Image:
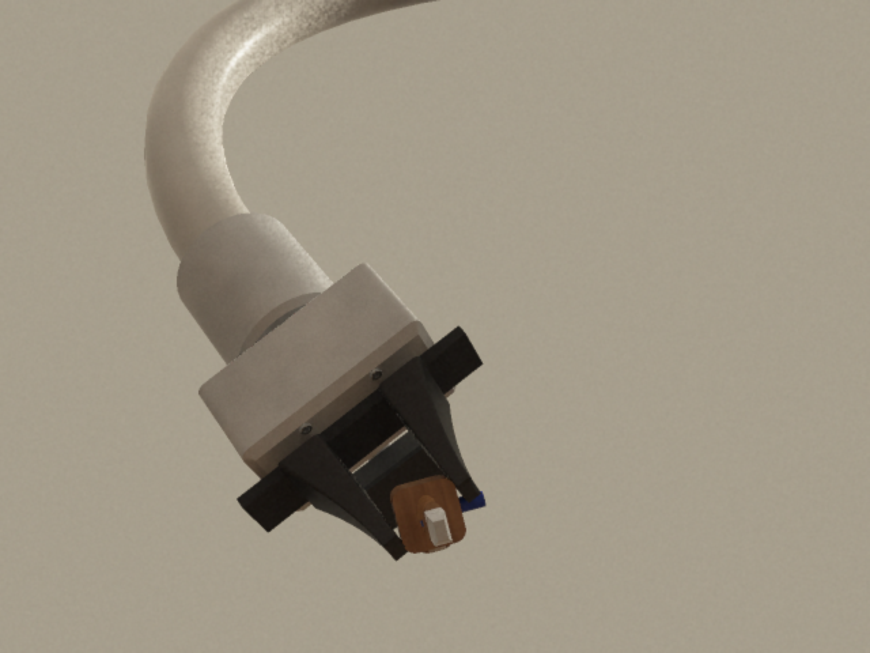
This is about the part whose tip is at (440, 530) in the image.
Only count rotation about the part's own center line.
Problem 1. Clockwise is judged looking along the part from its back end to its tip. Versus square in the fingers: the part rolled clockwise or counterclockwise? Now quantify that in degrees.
23.4° counterclockwise
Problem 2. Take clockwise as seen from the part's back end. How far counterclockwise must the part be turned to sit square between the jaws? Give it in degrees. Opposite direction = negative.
-23.4
